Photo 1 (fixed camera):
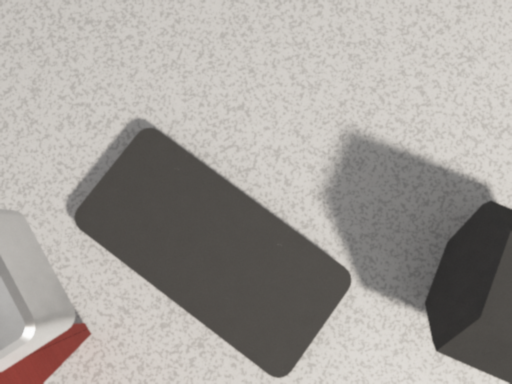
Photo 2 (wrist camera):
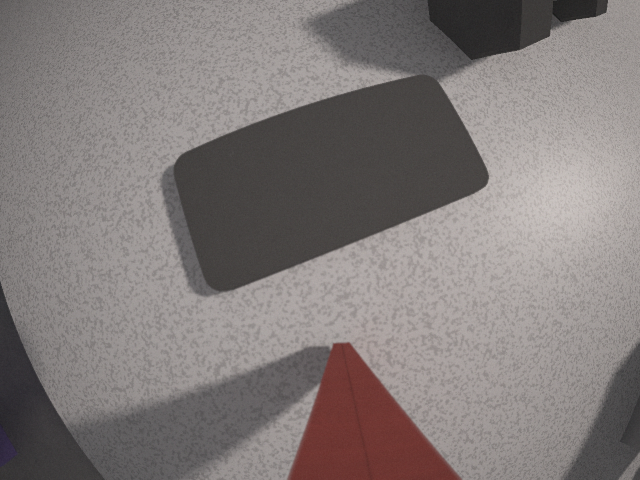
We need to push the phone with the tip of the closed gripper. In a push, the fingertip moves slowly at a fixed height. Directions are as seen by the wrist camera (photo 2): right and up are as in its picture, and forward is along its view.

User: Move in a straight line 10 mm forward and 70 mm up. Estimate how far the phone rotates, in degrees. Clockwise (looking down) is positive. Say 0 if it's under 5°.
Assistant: 0

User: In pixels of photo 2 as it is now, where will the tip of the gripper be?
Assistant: (340, 184)

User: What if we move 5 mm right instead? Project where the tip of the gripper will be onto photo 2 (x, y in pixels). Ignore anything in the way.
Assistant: (353, 352)

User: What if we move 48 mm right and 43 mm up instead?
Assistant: (454, 247)

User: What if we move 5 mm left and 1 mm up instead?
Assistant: (329, 351)
